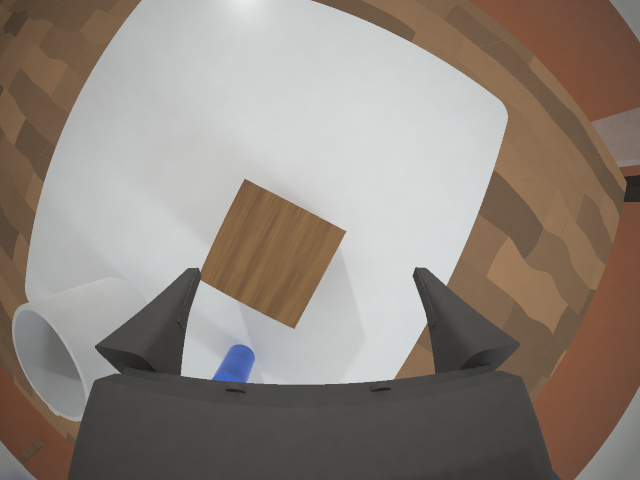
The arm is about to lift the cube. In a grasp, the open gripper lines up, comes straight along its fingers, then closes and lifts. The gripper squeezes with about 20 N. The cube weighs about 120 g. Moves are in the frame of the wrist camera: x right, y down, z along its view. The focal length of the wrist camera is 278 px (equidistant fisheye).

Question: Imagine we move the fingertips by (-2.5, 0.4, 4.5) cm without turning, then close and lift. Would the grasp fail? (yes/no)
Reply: no
